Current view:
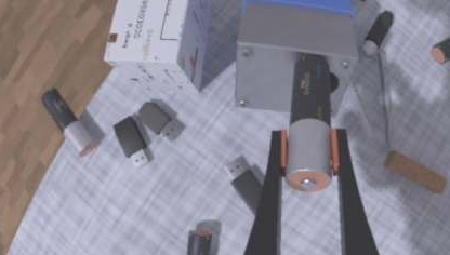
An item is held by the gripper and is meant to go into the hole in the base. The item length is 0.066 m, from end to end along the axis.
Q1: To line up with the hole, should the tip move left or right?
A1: right
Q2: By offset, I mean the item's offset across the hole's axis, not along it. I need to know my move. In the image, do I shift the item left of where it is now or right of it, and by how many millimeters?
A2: Right of it, 4.7 mm
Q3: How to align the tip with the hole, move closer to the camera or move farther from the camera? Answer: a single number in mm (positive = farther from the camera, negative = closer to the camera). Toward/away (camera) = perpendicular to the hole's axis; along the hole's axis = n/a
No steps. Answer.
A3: +13.5
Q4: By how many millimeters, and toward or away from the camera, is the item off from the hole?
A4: 13.5 mm toward the camera.
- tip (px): (311, 68)
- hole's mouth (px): (321, 83)
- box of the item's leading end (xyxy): [293, 55, 329, 81]
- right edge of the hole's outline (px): (339, 82)
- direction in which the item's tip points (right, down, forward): [0.06, -0.82, 0.57]
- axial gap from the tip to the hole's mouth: 2.6 mm
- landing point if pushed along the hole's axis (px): (311, 65)
